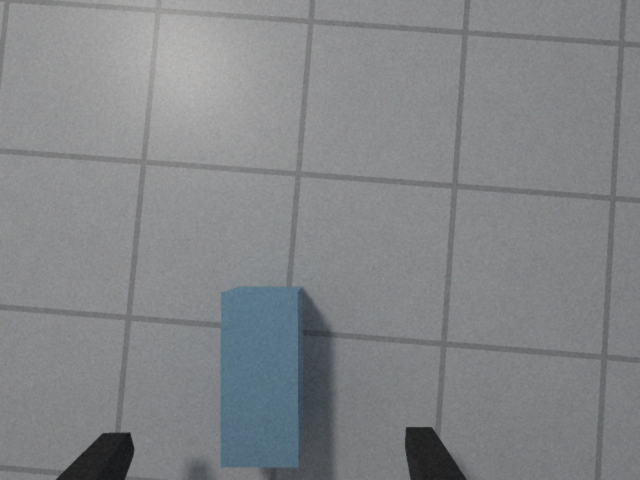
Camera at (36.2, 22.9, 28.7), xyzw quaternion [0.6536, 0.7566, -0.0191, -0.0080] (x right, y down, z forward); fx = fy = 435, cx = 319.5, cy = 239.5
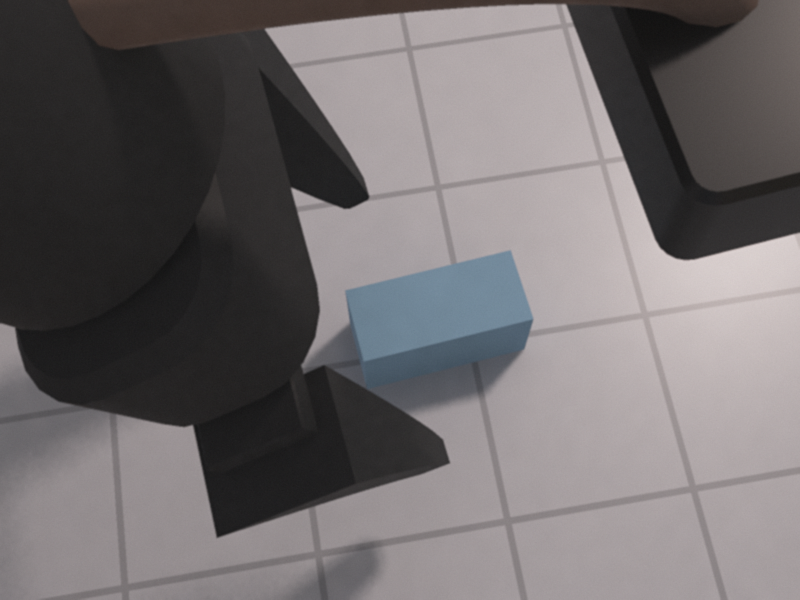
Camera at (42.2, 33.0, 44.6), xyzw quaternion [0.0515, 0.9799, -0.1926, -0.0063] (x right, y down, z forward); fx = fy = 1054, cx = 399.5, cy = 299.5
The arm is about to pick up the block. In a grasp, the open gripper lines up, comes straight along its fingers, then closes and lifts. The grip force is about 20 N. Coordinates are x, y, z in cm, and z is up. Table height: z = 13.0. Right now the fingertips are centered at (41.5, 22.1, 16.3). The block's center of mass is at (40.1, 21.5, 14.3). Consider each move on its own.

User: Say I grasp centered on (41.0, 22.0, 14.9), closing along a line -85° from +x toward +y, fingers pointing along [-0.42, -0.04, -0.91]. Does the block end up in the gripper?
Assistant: Yes.

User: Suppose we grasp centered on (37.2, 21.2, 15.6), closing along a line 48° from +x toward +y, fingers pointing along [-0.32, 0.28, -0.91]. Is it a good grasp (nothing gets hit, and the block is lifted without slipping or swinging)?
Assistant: No

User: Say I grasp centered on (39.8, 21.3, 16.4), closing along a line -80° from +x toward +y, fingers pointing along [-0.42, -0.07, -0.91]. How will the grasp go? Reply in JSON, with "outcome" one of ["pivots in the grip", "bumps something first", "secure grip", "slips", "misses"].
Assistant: {"outcome": "misses"}

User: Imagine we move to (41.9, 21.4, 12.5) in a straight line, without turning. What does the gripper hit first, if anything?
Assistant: The table

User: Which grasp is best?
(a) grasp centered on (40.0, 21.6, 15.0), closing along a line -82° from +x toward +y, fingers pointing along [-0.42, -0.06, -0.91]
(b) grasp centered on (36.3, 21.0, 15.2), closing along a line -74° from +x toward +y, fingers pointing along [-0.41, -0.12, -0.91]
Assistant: (a)

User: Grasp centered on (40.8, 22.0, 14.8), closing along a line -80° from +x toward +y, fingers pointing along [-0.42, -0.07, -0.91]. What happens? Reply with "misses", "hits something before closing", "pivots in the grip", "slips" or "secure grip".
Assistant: secure grip

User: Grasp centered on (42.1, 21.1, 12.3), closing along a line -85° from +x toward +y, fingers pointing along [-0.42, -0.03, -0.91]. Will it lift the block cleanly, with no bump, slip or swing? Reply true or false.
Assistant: false
